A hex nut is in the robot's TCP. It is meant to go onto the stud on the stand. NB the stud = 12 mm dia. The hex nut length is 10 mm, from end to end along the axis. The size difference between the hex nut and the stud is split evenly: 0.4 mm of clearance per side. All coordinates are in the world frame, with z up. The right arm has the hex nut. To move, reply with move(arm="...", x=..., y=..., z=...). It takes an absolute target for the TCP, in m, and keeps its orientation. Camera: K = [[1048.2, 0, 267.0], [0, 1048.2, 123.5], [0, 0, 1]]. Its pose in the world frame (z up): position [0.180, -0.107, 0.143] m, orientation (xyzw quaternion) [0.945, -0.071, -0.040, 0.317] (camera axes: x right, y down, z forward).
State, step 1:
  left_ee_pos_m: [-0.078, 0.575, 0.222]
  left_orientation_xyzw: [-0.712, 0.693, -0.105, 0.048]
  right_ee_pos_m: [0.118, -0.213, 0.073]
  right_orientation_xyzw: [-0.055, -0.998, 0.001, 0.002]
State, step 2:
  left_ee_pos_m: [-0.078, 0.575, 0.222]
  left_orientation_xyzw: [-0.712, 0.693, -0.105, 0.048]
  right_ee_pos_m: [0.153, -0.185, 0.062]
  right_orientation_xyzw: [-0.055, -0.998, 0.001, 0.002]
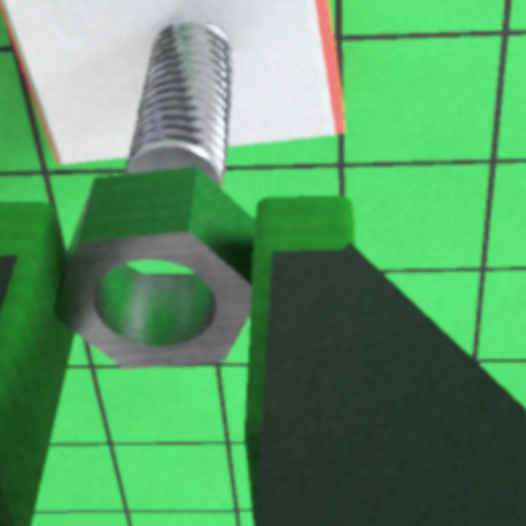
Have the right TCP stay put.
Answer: move(arm="right", x=0.153, y=-0.185, z=0.062)
